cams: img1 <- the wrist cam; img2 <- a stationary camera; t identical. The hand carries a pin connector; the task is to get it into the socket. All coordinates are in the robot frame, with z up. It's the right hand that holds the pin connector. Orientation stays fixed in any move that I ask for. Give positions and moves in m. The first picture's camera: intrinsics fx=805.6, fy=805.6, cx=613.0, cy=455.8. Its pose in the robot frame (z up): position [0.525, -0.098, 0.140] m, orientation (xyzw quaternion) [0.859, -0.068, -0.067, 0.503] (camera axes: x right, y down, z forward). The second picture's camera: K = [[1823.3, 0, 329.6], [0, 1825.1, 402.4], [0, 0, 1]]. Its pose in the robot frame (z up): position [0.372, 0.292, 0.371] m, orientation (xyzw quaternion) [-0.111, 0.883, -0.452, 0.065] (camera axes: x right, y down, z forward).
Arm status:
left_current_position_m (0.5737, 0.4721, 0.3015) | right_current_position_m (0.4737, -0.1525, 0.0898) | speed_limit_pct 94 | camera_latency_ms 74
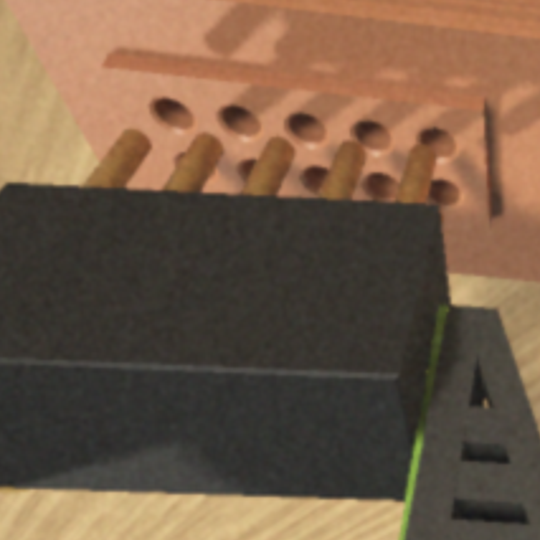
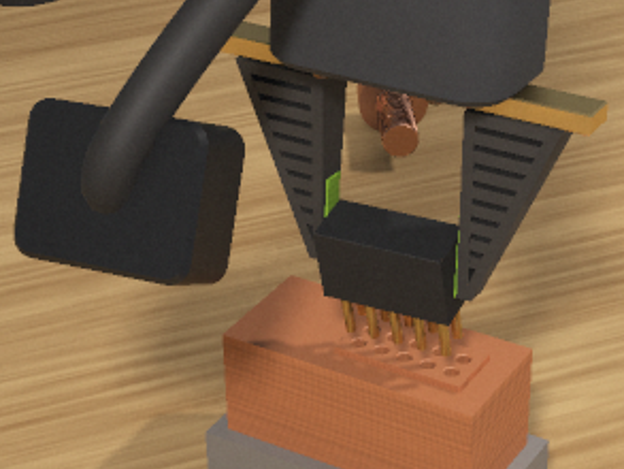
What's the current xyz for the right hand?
(0.4737, -0.1525, 0.0898)
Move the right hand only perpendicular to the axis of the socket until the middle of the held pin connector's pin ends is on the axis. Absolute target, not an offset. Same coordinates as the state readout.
(0.4724, -0.1566, 0.0898)
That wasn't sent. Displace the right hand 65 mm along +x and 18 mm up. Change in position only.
(0.0650, 0.0000, 0.0180)
